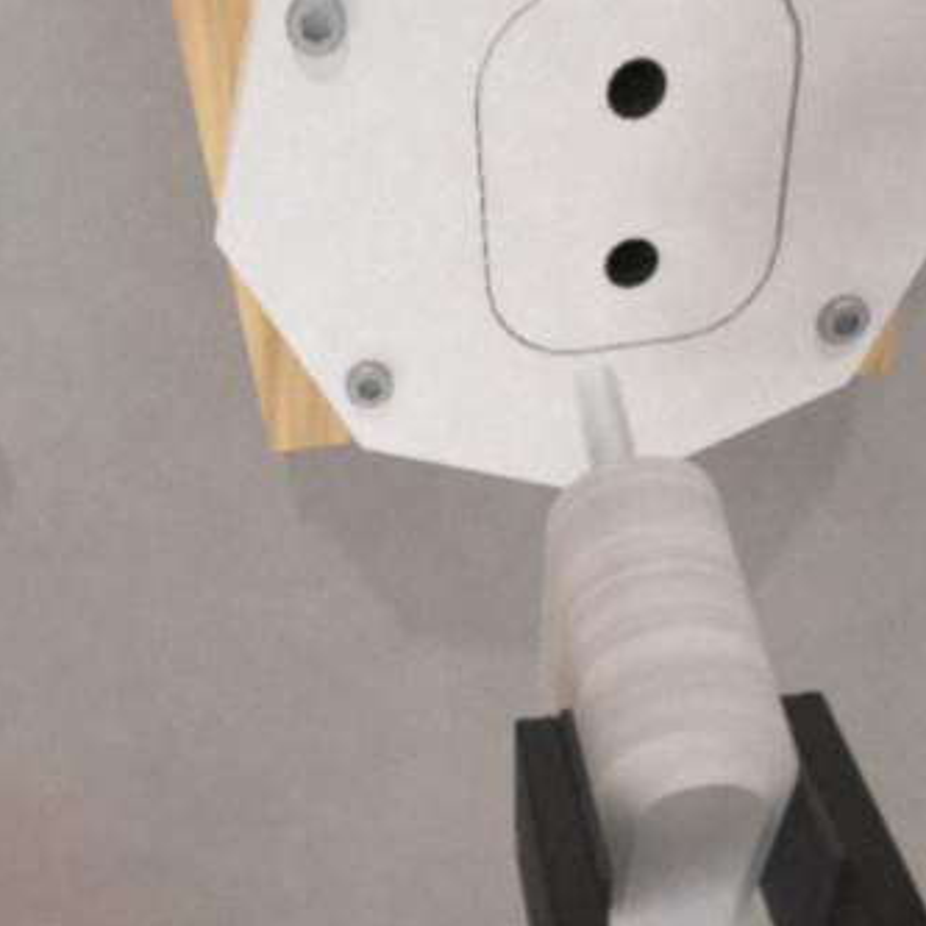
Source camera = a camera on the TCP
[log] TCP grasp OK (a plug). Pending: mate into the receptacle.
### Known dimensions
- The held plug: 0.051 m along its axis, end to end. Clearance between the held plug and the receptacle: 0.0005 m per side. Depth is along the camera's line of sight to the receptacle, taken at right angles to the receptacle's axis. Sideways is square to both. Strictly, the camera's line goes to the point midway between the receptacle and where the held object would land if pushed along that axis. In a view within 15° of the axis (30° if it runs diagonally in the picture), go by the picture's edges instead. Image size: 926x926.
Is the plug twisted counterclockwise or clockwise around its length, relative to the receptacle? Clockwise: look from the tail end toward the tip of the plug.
clockwise
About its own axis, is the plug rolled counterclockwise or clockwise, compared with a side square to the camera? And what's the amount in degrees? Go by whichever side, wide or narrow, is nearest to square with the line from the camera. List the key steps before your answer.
Across its tip, its midline runs from [567, 452] to [608, 449]
Square to the camera, that would run from [567, 456] to [608, 446]
So it's rolled about 12° clockwise
Answer: clockwise, 12°
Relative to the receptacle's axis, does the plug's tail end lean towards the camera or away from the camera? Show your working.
If it were straight, the plug would be seen about 38° from end-on
It's seen about 44° from end-on
Its tail end leans 44 - 38 = 6° away from the camera, so its tip points towards the camera
Answer: away
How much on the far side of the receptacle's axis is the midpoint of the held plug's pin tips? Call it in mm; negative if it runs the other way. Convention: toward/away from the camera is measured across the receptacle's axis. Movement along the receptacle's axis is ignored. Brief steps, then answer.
Tip at [587, 451], receptacle at [634, 180]
Gap along the axis ≈ 23.1 mm
Pushed straight in, it lands at [555, 333]
Its miss has a component of 109.9 px away from the camera
Scale that way ≈ 7.99 px/mm
Offset = 109.9 / 7.99 = 13.8 mm
Answer: 13.8
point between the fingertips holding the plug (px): [658, 770]
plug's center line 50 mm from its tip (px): [681, 885]
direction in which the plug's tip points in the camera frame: [-0.03, -0.79, 0.62]
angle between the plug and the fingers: 11°
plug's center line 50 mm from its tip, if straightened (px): [698, 846]
